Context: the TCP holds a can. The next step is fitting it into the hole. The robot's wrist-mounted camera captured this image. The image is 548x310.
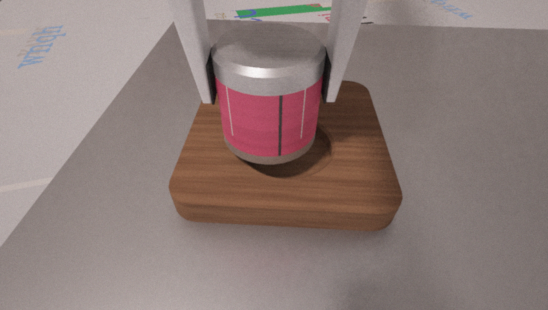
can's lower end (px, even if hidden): (269, 134)
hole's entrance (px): (286, 142)
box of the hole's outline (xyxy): [241, 115, 332, 176]
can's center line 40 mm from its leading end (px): (268, 49)
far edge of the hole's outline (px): (286, 115)
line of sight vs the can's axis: 49 degrees
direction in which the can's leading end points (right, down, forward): [0.00, 0.71, 0.70]
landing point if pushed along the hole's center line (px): (269, 142)
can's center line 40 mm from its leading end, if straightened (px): (269, 49)

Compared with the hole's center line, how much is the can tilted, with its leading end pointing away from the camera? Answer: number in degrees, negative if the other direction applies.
0

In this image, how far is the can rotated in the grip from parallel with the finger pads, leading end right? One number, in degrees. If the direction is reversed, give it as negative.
0
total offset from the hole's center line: 7.9 mm
